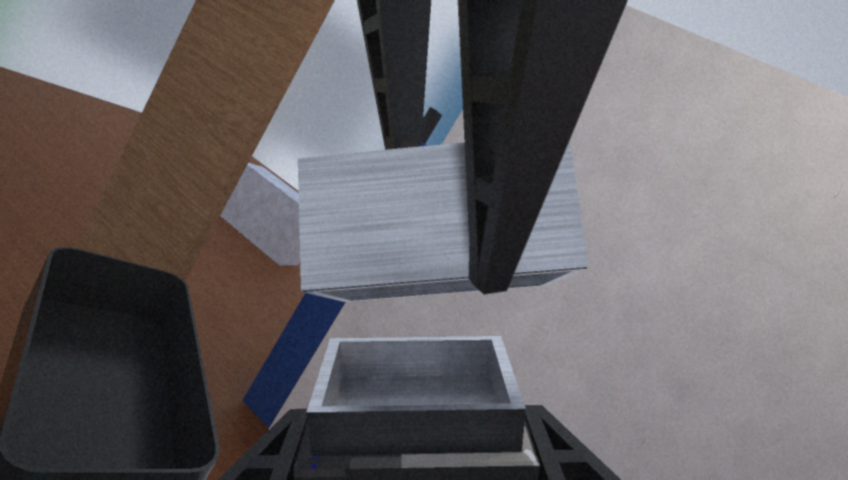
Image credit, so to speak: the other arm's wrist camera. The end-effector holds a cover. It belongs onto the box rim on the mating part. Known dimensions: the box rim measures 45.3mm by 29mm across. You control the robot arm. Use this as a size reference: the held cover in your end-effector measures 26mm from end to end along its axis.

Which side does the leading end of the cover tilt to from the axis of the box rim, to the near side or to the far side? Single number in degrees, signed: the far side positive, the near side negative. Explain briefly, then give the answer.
If it were straight, the cover would be seen about 65° from end-on
It's seen about 95° from end-on
Its tail end leans 95 - 65 = 30° to the far side, so its leading end points to the near side
Final answer: -30
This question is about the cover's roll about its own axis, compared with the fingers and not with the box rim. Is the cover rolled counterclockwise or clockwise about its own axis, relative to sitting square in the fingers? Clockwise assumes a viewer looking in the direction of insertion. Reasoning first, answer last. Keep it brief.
Across its leading end, its midline runs from (326,297) to (564,278)
Square in the fingers, that would run from (323,294) to (547,283)
So it's rolled about 21° clockwise
Final answer: clockwise
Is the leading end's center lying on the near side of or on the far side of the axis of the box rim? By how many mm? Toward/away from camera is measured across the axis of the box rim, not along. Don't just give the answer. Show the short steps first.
Leading end at (444,288), box rim at (416,369)
Gap along the axis ≈ 22.0 mm
Pushed straight on, it lands at (443,375)
Its miss has a component of 5.7 px to the near side
Scale that way ≈ 2.54 px/mm
Offset = 5.7 / 2.54 = 2.2 mm
Final answer: near side, 2.2 mm
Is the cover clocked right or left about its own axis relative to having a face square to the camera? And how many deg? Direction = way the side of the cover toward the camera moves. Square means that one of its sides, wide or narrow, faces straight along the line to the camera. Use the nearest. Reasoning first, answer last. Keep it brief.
Across its leading end, its midline runs from (326,297) to (564,278)
Square to the camera, that would run from (326,297) to (564,278)
So it's rolled about 0°
Final answer: 0°
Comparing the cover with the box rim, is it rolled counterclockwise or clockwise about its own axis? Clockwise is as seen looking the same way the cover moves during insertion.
clockwise
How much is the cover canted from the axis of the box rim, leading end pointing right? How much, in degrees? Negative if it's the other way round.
5
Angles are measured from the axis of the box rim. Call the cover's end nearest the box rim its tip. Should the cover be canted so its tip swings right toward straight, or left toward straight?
Left
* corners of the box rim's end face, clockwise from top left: (330,338), (500,336), (525,408), (306,412)
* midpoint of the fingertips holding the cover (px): (438,240)
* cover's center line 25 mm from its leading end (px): (435,177)
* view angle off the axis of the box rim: 56°
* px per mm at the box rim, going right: 4.2
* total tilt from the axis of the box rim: 30°
